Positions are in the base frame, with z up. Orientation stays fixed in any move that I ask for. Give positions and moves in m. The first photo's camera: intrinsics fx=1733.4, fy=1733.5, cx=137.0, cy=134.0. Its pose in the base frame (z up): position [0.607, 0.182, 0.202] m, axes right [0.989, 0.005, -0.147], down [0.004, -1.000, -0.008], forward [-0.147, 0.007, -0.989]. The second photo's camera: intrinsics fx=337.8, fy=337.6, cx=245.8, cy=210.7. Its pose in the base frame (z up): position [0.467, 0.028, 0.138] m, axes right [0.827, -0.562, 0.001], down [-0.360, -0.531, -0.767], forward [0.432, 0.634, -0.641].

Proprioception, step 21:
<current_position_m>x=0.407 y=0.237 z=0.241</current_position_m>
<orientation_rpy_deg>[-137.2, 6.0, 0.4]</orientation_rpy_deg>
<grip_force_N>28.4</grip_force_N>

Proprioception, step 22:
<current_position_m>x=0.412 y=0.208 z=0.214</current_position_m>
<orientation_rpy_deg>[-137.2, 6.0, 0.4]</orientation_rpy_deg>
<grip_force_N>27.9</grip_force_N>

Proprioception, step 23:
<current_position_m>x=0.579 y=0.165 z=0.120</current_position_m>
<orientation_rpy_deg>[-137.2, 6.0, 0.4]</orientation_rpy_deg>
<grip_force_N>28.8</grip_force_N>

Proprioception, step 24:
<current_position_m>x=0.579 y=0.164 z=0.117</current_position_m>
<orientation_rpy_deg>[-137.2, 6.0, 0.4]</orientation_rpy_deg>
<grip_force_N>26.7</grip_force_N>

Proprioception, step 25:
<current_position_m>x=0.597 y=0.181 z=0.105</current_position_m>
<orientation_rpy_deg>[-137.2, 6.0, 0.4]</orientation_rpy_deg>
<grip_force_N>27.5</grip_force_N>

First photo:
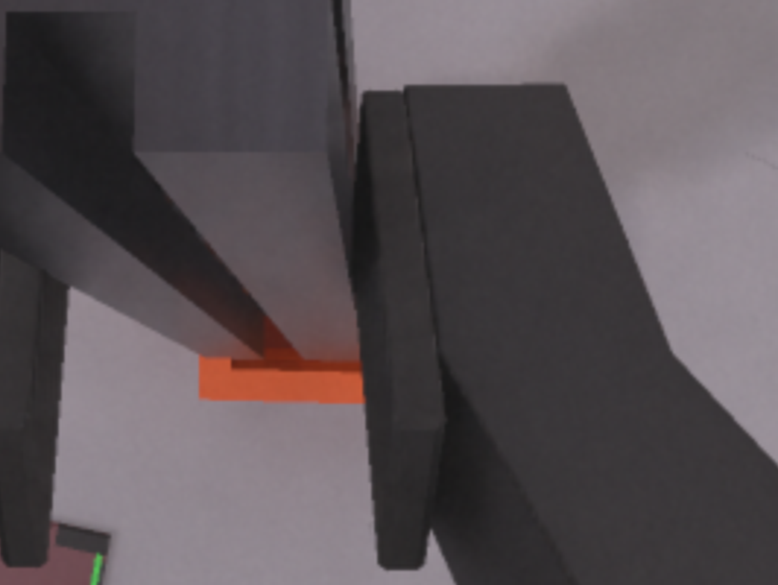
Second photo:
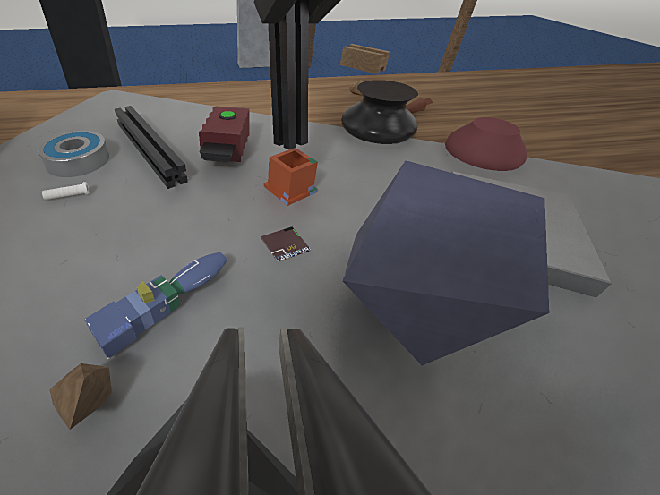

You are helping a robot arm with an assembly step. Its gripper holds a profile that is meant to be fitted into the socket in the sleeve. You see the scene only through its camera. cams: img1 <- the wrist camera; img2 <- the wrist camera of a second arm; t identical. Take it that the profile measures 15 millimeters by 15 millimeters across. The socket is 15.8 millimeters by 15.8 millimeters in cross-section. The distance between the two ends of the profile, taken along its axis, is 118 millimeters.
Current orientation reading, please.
[-137.2, 6.0, 0.4]

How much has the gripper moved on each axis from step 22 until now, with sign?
x=0.185 y=-0.027 z=-0.109

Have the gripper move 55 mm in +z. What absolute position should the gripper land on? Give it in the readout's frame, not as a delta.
x=0.597 y=0.181 z=0.160
